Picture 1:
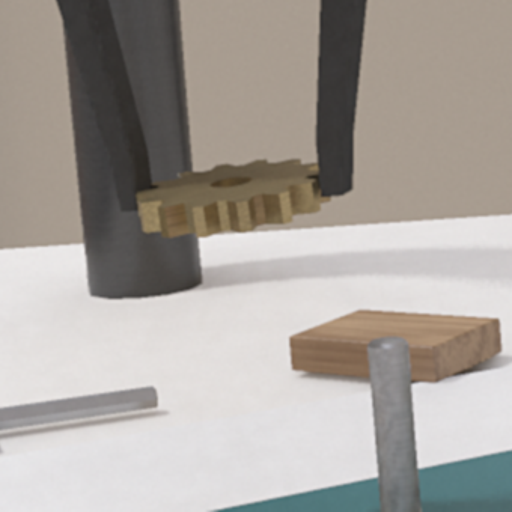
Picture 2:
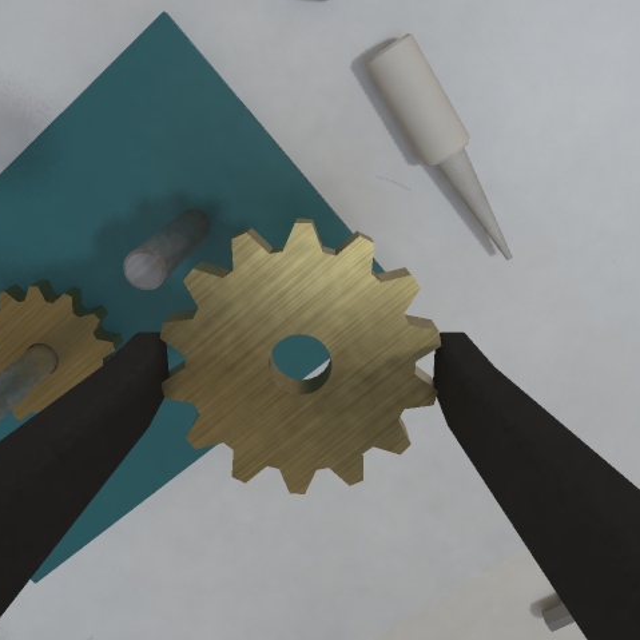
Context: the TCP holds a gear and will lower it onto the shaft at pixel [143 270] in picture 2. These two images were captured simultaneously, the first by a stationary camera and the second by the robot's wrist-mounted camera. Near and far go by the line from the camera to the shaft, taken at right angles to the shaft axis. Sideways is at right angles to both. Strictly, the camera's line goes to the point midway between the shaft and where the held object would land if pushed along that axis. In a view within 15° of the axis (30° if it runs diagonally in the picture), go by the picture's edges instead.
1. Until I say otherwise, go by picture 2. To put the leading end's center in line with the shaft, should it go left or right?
left

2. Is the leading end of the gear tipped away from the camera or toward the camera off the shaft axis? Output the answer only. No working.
away

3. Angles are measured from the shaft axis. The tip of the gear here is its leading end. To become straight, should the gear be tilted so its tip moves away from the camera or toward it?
It should be tilted so its tip moves toward the camera.
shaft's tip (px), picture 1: (387, 340)
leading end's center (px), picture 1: (235, 211)
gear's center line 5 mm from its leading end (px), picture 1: (233, 194)
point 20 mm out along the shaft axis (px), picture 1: (381, 268)
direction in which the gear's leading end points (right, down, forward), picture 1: [0.15, 0.97, 0.19]
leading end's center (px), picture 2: (301, 351)
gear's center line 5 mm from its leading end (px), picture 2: (300, 359)
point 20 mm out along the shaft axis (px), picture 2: (117, 293)
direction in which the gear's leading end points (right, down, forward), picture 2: [0.00, -0.21, 0.98]
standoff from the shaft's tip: 36.0 mm
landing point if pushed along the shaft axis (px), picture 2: (310, 297)
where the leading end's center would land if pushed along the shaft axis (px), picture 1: (246, 336)

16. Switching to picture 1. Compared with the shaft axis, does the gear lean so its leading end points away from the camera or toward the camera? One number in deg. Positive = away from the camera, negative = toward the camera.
5

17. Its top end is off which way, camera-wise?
Toward the camera.

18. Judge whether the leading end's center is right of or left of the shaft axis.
left
